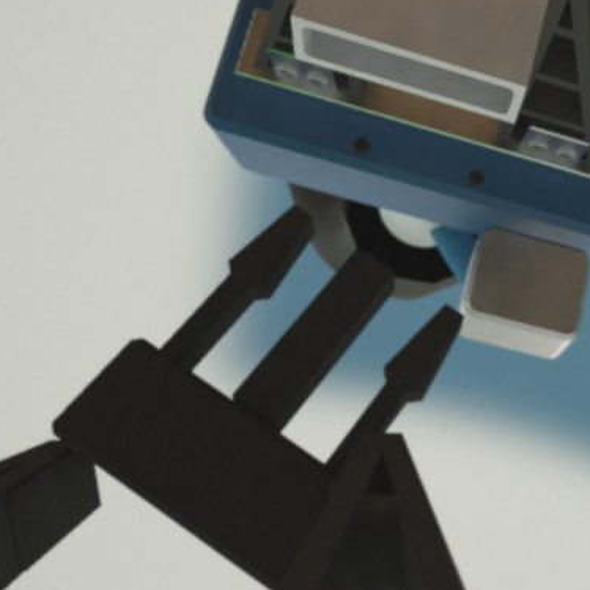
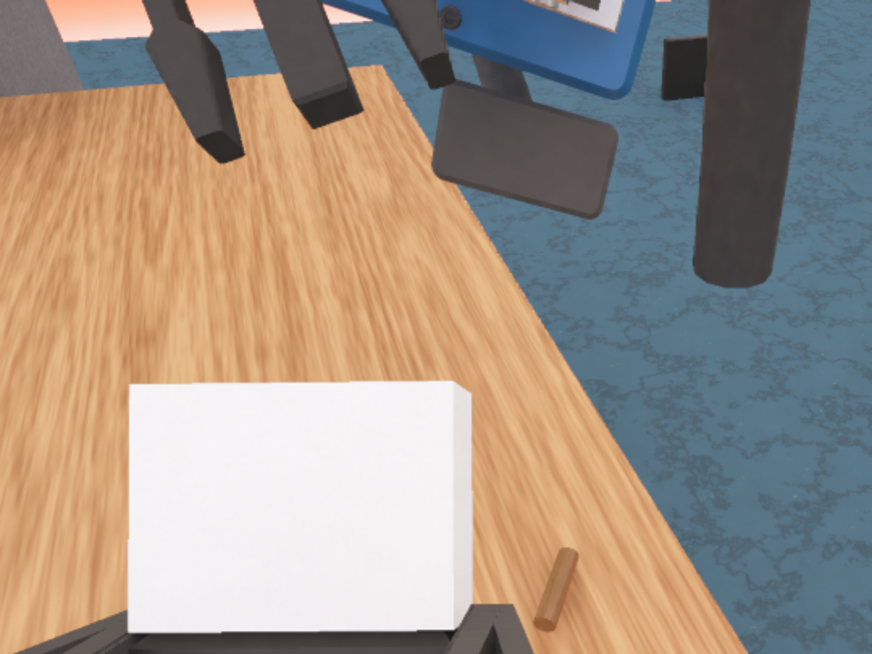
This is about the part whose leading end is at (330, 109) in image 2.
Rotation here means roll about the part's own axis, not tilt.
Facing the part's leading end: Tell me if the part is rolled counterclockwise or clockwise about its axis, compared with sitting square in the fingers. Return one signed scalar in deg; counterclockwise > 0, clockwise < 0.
12
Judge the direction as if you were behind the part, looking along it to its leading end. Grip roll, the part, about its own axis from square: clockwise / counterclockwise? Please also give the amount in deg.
12 degrees clockwise
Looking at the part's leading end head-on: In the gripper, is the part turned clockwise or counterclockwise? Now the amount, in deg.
12 degrees counterclockwise
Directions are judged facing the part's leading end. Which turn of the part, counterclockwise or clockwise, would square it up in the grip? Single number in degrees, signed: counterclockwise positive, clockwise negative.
-12
